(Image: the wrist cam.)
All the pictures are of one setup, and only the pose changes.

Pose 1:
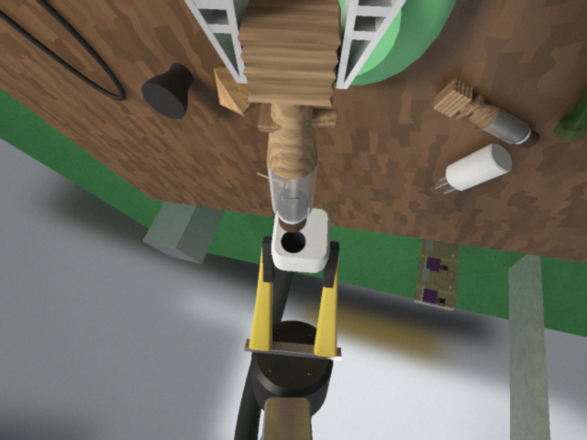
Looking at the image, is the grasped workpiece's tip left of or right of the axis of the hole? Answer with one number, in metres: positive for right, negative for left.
-0.0004
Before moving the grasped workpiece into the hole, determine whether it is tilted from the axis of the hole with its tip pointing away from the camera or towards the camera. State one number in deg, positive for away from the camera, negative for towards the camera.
-2
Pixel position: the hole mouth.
(293, 241)
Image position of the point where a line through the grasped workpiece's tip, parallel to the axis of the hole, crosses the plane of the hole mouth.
(292, 249)

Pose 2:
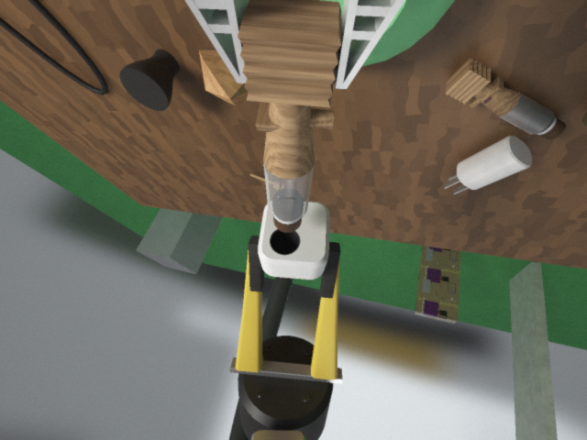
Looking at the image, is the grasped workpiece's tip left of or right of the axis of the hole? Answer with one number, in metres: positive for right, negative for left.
0.0017
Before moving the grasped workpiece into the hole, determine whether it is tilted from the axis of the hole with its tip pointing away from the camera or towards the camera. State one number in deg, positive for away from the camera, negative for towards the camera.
0
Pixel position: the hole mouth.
(284, 240)
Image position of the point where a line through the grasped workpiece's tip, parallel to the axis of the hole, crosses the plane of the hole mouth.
(287, 231)
